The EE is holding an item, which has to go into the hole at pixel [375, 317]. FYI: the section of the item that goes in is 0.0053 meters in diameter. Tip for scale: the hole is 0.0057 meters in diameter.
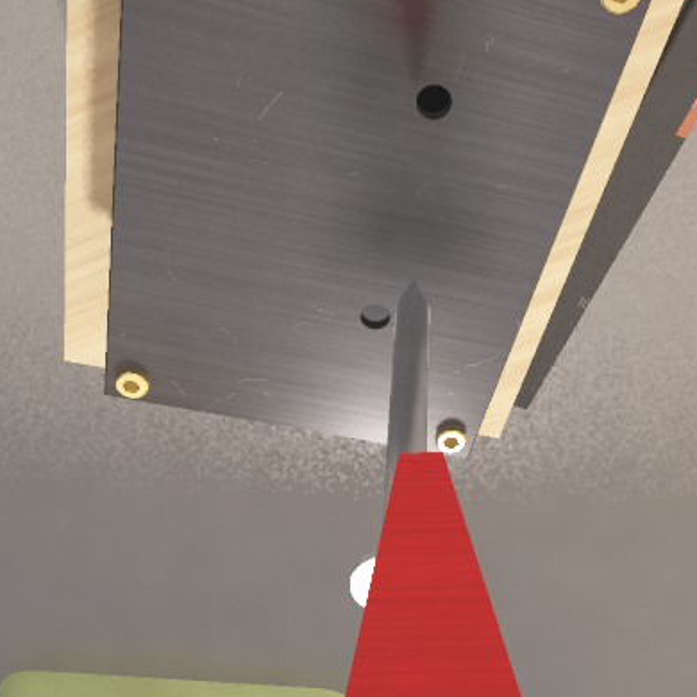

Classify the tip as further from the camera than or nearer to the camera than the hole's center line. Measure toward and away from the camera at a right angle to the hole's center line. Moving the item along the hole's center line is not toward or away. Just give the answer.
Nearer
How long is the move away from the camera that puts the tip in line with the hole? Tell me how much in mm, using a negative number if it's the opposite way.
+19.4
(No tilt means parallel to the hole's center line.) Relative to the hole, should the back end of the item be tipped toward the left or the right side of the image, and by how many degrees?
Toward the right side, 2 degrees
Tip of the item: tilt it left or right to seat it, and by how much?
Left by 2°
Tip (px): (413, 281)
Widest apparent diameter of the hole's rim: 30 px
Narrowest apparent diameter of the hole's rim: 25 px
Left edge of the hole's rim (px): (360, 317)
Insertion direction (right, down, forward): [-0.03, -0.68, 0.73]
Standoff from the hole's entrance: 17.6 mm
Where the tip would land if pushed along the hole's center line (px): (412, 225)
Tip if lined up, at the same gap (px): (374, 375)
